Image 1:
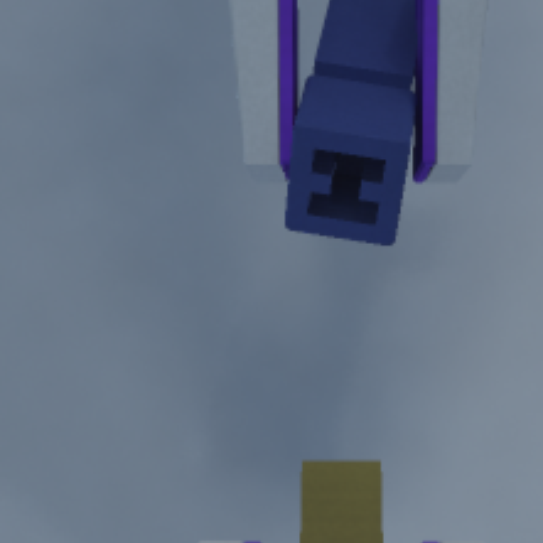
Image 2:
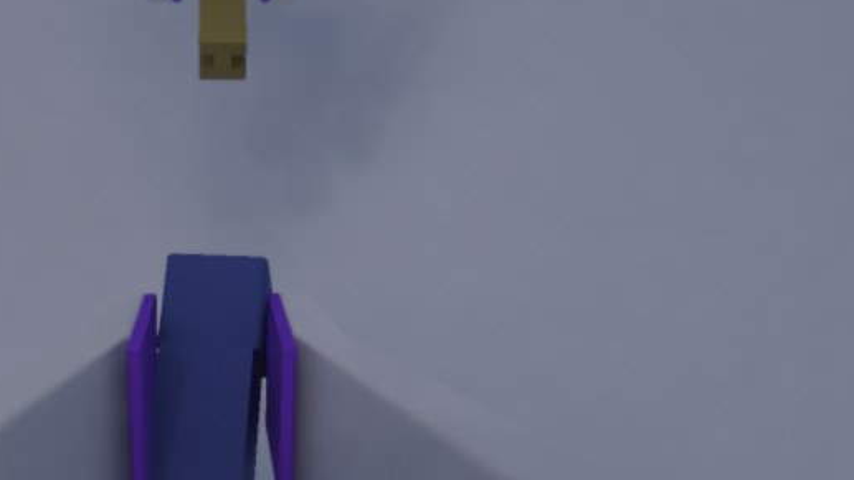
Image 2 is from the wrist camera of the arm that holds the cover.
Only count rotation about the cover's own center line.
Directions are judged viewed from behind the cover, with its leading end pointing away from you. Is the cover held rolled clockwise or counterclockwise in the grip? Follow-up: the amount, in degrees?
counterclockwise, 7°
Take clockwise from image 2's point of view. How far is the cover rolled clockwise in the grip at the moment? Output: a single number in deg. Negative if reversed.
-7
